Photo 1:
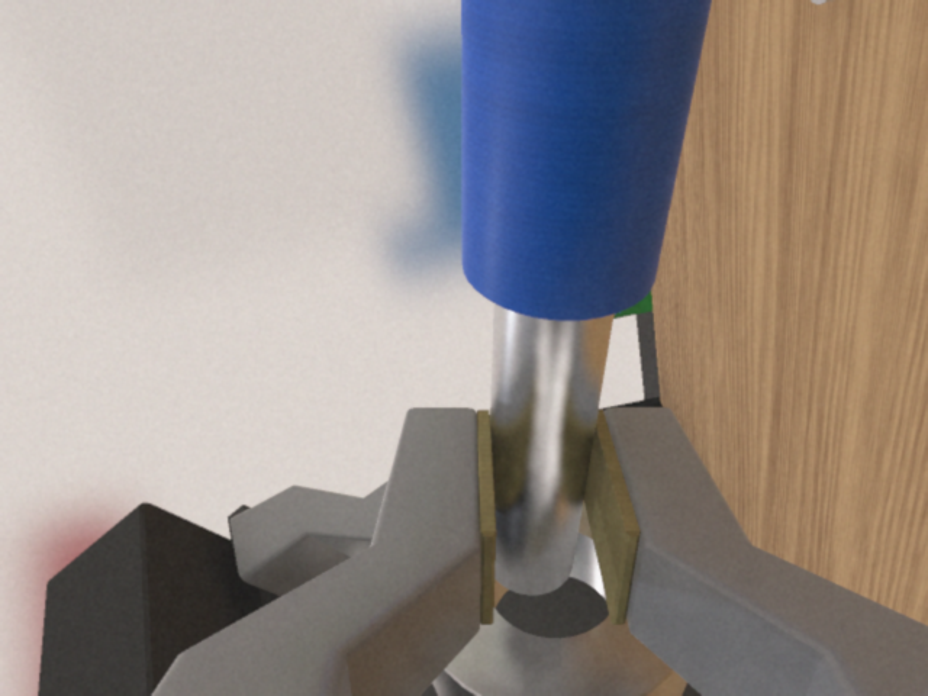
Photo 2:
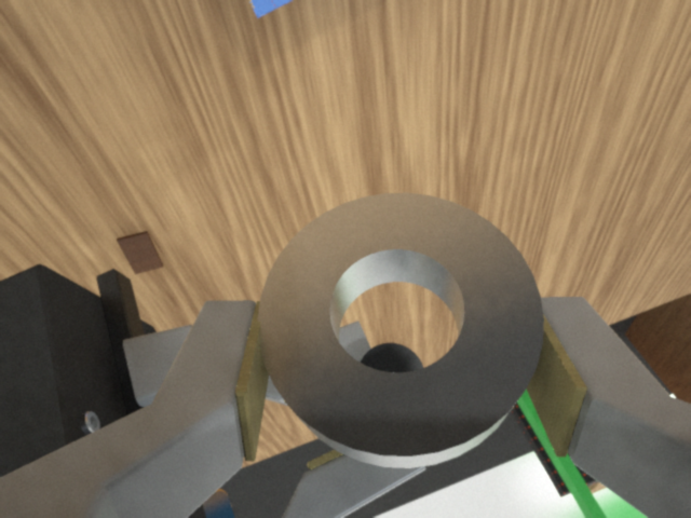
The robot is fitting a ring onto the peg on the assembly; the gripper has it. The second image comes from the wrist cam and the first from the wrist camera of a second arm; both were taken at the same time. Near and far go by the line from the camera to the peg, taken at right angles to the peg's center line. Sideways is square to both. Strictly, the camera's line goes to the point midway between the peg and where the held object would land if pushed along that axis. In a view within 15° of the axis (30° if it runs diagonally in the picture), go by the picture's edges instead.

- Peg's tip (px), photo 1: (529, 556)
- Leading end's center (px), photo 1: (552, 578)
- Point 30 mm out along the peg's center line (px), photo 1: (519, 654)
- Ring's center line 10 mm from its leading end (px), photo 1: (553, 615)
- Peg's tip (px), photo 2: (391, 375)
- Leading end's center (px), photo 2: (397, 334)
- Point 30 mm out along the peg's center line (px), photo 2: (409, 326)
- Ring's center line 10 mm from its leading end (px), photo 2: (396, 313)
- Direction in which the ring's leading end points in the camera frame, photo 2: [0.11, 0.49, 0.87]
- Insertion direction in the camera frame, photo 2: [-0.01, 0.45, 0.90]
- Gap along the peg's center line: 9.9 mm
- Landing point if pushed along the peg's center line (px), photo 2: (392, 349)
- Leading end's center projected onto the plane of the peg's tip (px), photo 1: (557, 542)
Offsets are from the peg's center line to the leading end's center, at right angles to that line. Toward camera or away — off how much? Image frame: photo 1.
3.3 mm away from the camera.
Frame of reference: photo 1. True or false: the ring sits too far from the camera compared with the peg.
True
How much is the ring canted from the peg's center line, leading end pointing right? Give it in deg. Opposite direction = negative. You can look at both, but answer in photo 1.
-6
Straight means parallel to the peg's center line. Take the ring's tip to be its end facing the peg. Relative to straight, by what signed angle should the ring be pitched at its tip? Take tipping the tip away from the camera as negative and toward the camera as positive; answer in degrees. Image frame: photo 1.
+4°
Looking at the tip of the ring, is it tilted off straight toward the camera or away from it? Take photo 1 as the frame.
Away
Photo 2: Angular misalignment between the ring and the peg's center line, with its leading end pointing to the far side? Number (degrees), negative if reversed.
0
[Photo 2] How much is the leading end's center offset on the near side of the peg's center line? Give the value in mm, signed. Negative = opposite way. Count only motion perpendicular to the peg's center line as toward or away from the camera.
-5.1
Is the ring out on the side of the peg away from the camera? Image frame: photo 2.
Yes
